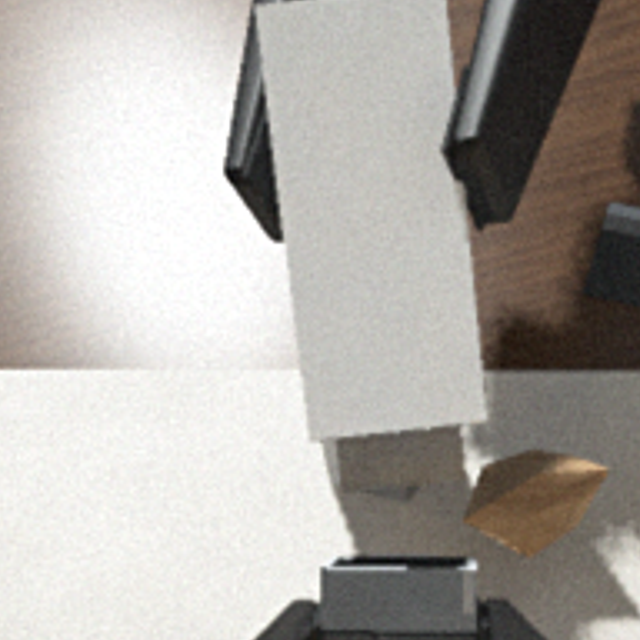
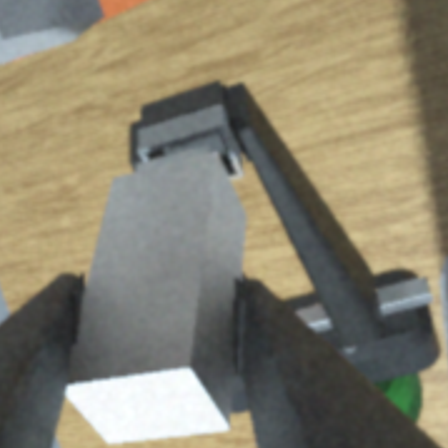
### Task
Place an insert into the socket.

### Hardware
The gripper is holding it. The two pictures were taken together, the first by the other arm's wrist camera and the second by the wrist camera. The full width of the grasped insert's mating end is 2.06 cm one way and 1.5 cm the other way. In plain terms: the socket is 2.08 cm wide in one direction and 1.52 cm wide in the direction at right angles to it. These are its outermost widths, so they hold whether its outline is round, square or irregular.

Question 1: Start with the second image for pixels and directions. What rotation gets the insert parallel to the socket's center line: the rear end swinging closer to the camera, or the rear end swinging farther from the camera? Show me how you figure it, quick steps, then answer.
Tip at (184, 174)
50 mm back along its center line: (160, 319)
If it were straight, that would be at (184, 314)
The difference has a component of 6.5 px farther from the camera
At about 2.94 px/mm, that's 6.5 / 2.94 = 2.2 mm
Its rear end leans asin(2.2 / 50) = 3° that way, so its tip points closer to the camera
Final answer: closer

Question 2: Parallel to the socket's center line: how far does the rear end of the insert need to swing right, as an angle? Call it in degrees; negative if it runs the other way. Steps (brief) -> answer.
Tip at (184, 174)
50 mm back along its center line: (160, 319)
If it were straight, that would be at (184, 314)
The difference has a component of 24.4 px left
At about 4.47 px/mm, that's 24.4 / 4.47 = 5.5 mm
Its rear end leans asin(5.5 / 50) = 6° that way, so its tip points right
Final answer: +6

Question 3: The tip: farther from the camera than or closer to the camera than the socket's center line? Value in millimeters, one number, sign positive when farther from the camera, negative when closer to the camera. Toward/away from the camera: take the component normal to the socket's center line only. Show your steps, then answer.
The second image: tip at (184, 174), socket at (191, 164)
The first image: tip at (404, 484), socket at (401, 561)
Let g be the gap along the axis, d the offset away from the second image's camera, and s the offset to the right in the second image
s ≈ -2.0 mm
In the second image it looks 2.6 mm out along the axis: 0.61 g + 0.79 d + 0.01 s = 2.6
In the first image it looks 13.1 mm out along the axis: 0.99 g - 0.1 d - 0.04 s = 13.1
Solving: g = 12.5 mm, d = -6.3 mm
Final answer: -6.3

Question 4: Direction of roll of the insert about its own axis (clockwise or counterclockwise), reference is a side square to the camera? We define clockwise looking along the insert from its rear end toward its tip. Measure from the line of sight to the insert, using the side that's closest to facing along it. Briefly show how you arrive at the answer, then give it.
Across its tip, its midline runs from (151, 182) to (218, 165)
Square to the camera, that would run from (148, 168) to (220, 179)
So it's rolled about 29° counterclockwise
Final answer: counterclockwise

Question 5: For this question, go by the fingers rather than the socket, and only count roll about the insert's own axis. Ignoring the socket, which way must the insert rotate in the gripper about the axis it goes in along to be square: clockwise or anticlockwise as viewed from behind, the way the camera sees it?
clockwise

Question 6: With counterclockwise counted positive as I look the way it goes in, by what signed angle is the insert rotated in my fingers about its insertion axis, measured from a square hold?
25°

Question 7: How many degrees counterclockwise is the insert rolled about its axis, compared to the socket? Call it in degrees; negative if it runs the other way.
+2
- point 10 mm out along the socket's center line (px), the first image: (401, 501)
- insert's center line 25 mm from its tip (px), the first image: (388, 334)
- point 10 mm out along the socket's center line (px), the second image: (191, 186)
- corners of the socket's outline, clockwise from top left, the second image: (147, 154), (217, 132), (234, 173), (167, 193)
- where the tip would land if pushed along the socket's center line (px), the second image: (184, 146)
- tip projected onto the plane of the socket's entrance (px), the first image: (404, 557)

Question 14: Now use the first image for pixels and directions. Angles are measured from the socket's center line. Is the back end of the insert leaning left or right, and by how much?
Left, 7°

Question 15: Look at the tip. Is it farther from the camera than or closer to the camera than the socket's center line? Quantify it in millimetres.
6.5 mm farther

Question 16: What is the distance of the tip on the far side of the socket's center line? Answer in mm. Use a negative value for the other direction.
+6.5
